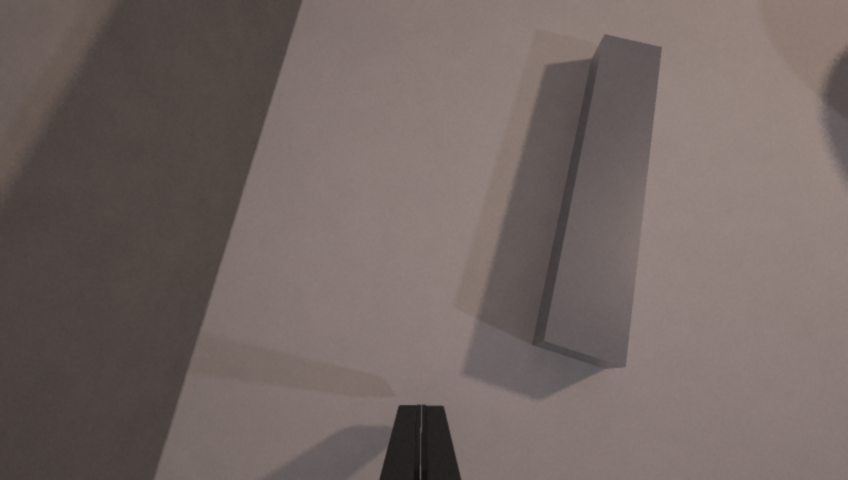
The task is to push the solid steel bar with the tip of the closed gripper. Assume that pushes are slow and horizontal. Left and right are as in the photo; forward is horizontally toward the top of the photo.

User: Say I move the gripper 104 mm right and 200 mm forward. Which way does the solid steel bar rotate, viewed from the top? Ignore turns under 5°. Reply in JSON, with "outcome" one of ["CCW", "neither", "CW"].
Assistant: {"outcome": "neither"}

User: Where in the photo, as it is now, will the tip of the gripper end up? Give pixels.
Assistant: (600, 30)

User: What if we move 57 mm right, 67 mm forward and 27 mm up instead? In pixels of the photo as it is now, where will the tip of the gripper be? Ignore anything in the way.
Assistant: (572, 218)

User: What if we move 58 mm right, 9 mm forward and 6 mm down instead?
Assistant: (565, 385)
